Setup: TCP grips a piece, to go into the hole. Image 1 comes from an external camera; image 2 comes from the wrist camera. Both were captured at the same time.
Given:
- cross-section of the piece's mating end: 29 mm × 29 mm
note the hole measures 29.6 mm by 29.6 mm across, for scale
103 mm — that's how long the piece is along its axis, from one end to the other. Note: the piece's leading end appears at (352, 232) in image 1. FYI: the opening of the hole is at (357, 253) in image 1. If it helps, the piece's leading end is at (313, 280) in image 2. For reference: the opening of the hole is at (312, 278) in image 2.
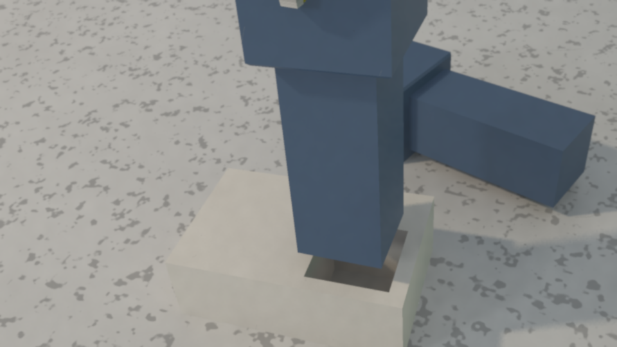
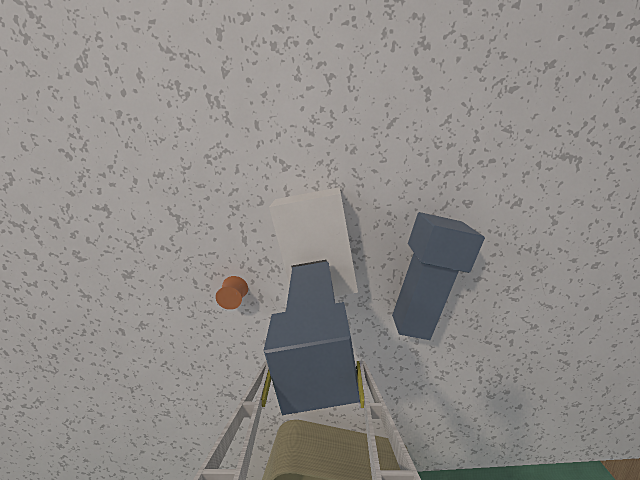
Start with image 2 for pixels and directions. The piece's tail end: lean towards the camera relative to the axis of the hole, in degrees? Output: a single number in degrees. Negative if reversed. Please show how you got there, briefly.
If it were straight, the piece would be seen about 28° from end-on
It's seen about 27° from end-on
Its tail end leans 28 - 27 = 1° closer to the camera, so its leading end points farther from the camera
So: 1
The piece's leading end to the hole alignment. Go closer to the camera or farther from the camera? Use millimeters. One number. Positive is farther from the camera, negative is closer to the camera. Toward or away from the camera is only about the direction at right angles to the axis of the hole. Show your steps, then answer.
Image 2: leading end at (313, 280), hole at (312, 278)
Image 1: leading end at (352, 232), hole at (357, 253)
Let g be the gap along the axis, d the offset away from image 2's camera, and s the offset to the right in image 2
s ≈ 1.1 mm
In image 2 it looks 1.6 mm out along the axis: 0.46 g + 0.89 d = 1.6
In image 1 it looks 7.2 mm out along the axis: 0.7 g - 0.41 d + 0.58 s = 7.2
Solving: g = 8.0 mm, d = -2.3 mm
So: 2.3
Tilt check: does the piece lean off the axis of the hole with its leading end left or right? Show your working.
Leading end at (313, 280)
50 mm back along its center line: (313, 316)
If it were straight, that would be at (309, 317)
The difference has a component of 3.9 px right
At about 1.55 px/mm, that's 3.9 / 1.55 = 2.5 mm
Its tail end leans asin(2.5 / 50) = 3° that way, so its leading end points left
So: left
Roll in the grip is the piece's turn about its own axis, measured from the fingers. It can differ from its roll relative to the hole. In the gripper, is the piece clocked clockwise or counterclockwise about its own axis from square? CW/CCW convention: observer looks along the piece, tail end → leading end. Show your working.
Across its leading end, its midline runs from (295, 283) to (331, 277)
Square in the fingers, that would run from (295, 280) to (331, 280)
So it's rolled about 10° counterclockwise
So: counterclockwise
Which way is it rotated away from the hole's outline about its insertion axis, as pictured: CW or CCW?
CW
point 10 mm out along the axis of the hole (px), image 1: (355, 232)
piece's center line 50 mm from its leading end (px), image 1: (344, 106)
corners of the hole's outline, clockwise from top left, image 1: (329, 218), (408, 231), (389, 292), (303, 276)
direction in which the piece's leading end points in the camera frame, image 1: [0.08, 0.81, 0.58]
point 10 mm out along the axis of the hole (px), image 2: (311, 284)
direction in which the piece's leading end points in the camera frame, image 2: [-0.06, -0.33, 0.94]
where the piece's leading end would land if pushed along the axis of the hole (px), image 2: (313, 276)
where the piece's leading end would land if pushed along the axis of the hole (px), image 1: (353, 248)
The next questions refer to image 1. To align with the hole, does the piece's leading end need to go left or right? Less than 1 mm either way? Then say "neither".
right
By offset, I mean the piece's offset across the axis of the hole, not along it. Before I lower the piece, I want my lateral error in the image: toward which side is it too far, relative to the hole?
The left.
